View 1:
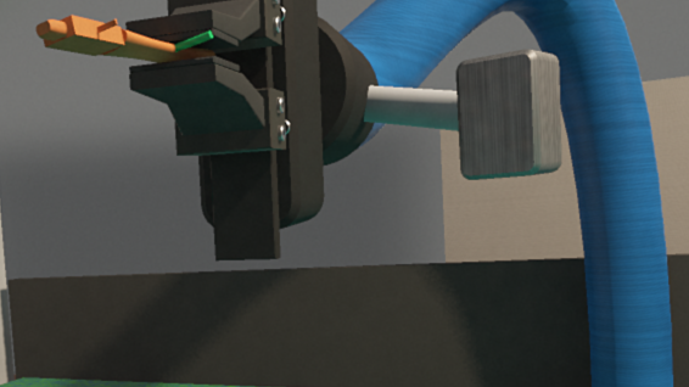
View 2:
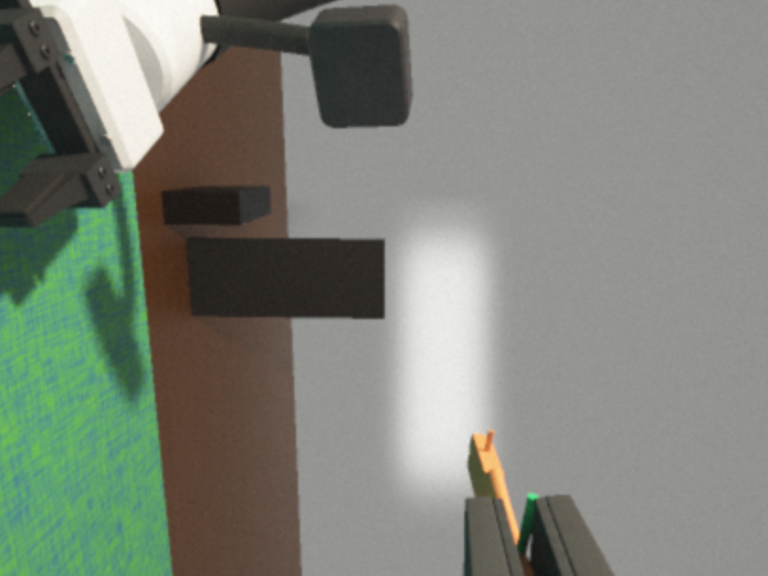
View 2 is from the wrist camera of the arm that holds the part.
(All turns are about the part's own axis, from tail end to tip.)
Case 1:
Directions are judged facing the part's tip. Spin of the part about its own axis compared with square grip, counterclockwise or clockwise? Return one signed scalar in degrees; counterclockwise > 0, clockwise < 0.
11
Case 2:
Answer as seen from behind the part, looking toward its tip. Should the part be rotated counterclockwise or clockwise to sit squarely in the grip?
counterclockwise
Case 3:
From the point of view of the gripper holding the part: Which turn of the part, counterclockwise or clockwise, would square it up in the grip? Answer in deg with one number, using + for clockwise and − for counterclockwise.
-11
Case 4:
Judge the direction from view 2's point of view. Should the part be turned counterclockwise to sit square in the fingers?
yes
